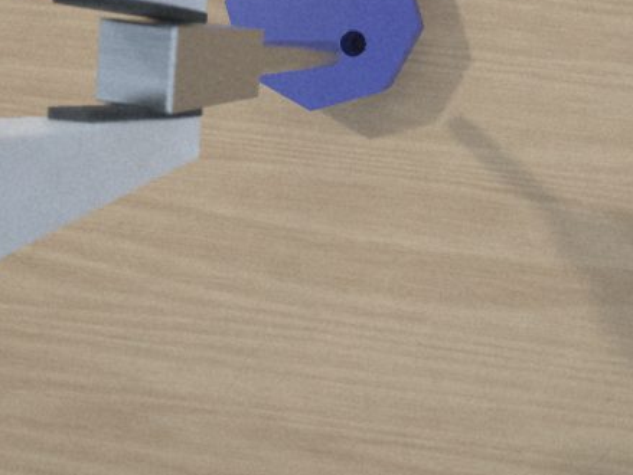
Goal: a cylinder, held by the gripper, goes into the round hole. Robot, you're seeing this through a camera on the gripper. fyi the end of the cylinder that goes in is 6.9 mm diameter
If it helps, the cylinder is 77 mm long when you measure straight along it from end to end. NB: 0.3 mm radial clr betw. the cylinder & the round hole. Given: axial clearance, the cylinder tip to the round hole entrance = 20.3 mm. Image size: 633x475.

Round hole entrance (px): [352, 43]
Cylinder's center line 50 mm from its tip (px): [230, 59]
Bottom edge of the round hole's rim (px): [352, 56]
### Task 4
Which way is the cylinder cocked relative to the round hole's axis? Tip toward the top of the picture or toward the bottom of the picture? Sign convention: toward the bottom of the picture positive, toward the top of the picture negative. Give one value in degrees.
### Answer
-1
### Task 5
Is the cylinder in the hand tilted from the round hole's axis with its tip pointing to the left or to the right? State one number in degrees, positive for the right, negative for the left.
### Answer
7
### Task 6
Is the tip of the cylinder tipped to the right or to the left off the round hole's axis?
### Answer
Right
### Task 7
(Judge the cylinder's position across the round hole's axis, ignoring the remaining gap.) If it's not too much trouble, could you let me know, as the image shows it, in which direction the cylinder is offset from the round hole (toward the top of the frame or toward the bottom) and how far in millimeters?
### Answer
Toward the bottom of the frame, 3 mm
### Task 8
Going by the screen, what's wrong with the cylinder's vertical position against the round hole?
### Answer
It's low
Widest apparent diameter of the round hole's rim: 26 px
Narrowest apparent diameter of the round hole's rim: 26 px
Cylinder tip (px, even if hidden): [329, 53]
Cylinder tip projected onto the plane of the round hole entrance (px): [345, 52]
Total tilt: 7°
